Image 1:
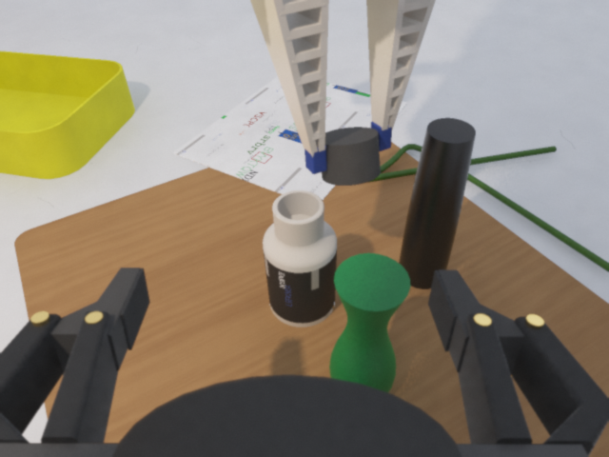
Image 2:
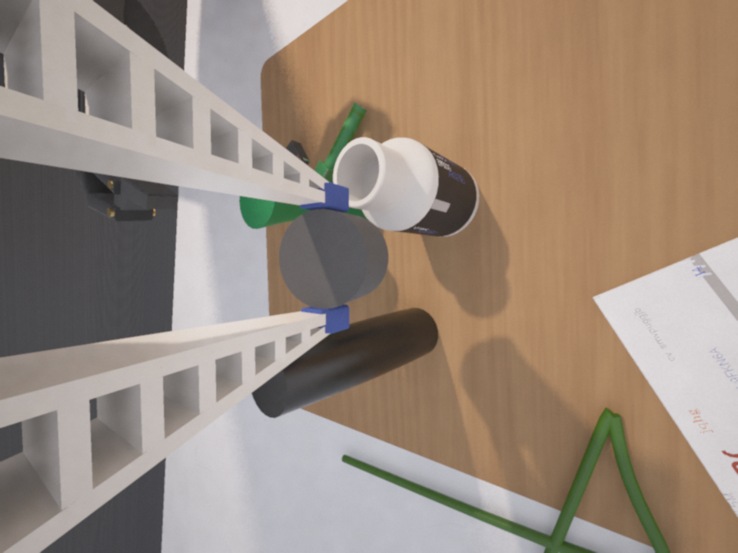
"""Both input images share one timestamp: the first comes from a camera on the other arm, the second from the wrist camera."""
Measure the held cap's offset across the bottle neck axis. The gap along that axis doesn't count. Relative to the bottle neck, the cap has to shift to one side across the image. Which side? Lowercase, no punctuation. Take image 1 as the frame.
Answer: left
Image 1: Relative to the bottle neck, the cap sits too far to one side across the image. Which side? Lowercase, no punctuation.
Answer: right
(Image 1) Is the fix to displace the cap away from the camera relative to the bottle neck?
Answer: No
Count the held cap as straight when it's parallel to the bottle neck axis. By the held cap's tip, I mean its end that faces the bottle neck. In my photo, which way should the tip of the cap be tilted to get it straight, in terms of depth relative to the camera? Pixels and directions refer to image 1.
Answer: Away from the camera
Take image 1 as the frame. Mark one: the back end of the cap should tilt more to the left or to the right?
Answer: right
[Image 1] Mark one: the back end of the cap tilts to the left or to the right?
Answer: left
